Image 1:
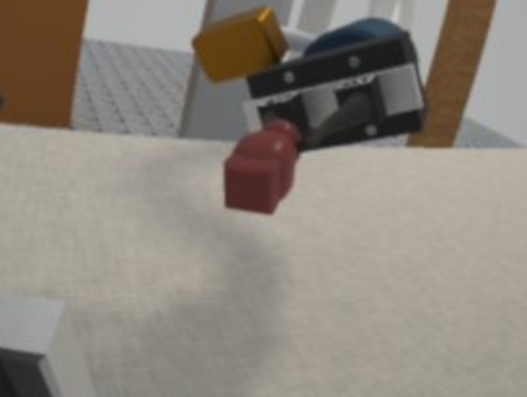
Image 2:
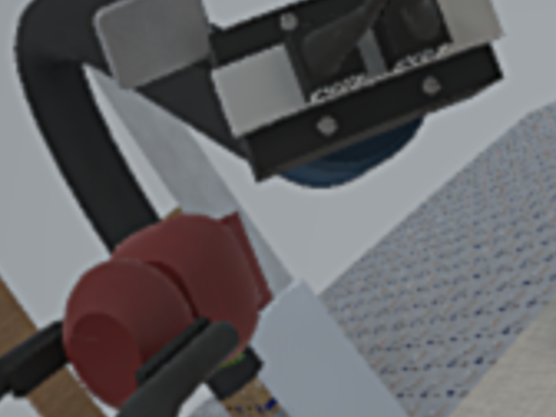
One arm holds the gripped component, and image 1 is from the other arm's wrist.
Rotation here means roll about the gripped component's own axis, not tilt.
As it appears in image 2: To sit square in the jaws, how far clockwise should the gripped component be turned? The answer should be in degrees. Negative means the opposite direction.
+18
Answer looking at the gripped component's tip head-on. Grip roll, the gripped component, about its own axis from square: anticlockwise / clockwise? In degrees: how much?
18° clockwise
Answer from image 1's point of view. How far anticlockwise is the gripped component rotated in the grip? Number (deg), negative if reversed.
-18
